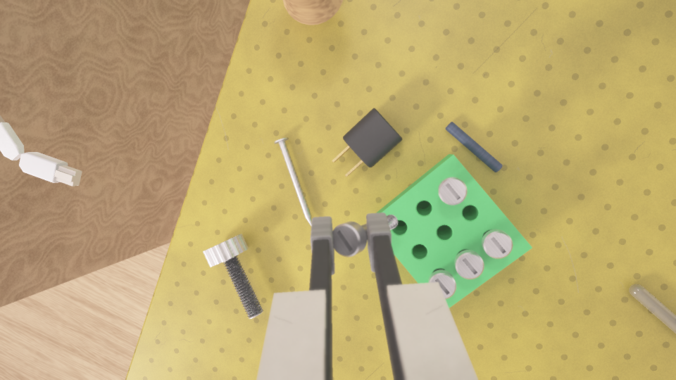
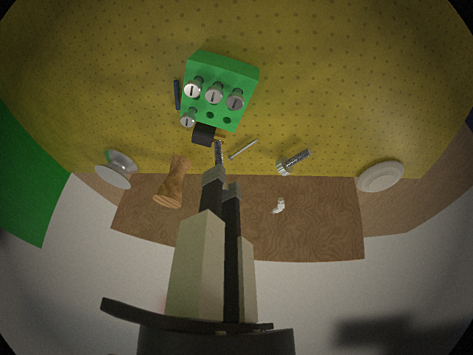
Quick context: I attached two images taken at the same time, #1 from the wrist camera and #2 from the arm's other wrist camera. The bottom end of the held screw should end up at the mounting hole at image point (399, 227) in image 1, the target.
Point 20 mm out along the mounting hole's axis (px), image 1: (398, 234)
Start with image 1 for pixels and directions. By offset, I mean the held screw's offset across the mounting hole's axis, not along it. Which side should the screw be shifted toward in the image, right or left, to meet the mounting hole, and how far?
Right, 4 mm
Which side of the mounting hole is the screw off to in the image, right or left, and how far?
Left, 4 mm
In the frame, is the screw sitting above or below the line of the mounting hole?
Above
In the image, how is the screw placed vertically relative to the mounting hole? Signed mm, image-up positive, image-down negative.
+8 mm
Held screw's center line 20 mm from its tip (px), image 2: (218, 160)
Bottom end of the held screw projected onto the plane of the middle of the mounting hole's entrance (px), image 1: (393, 214)
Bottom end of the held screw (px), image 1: (391, 221)
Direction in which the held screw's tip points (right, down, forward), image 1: [0.52, -0.11, 0.85]
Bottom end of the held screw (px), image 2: (217, 142)
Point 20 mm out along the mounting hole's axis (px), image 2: (223, 133)
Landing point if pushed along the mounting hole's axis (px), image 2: (222, 125)
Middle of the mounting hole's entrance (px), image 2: (226, 120)
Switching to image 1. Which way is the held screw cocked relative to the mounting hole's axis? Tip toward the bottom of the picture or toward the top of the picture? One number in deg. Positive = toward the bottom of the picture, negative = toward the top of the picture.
-2
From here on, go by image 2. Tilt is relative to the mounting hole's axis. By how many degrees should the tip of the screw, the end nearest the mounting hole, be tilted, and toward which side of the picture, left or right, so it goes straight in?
17° to the right
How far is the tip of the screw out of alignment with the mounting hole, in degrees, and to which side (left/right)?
17 degrees, left
